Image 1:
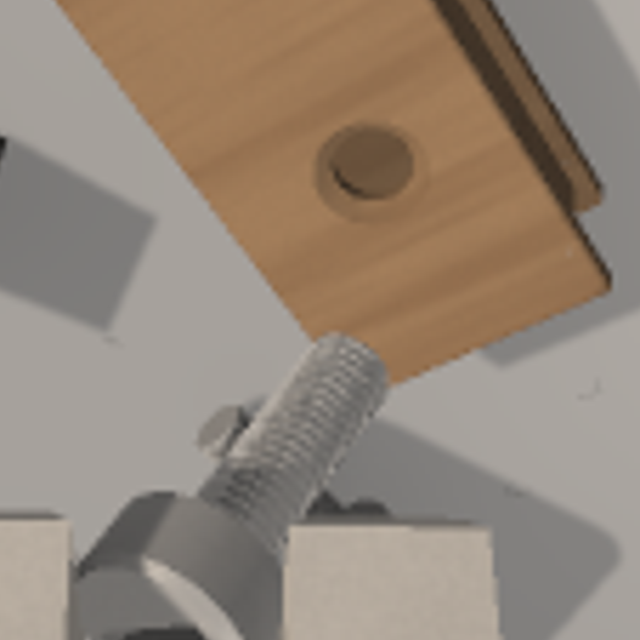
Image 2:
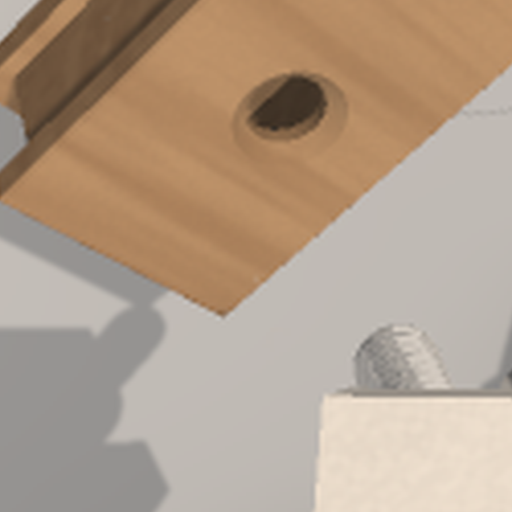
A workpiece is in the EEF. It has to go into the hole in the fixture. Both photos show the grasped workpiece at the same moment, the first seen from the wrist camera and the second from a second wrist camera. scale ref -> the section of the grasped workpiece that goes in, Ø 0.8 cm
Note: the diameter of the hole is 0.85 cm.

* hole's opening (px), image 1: (371, 174)
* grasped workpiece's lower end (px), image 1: (349, 369)
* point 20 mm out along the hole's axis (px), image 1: (358, 286)
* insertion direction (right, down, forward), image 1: [0.17, -0.63, 0.76]
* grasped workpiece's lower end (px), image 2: (396, 362)
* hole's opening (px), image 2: (290, 120)
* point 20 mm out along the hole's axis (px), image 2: (341, 254)
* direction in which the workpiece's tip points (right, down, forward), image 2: [-0.20, -0.48, 0.86]
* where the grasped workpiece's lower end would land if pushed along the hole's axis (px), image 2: (303, 118)
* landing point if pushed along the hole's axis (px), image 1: (374, 163)

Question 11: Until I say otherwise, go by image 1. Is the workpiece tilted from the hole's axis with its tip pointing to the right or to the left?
right

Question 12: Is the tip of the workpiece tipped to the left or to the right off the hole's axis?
right

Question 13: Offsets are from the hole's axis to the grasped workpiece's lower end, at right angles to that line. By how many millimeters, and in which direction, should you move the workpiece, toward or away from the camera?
1.3 mm away from the camera

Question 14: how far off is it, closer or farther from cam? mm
closer, 1.3 mm

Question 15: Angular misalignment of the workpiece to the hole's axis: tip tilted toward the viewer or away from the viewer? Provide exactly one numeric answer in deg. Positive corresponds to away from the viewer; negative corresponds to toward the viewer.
-4

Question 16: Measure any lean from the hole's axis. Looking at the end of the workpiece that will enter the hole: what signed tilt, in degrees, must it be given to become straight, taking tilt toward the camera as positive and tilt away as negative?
-4°
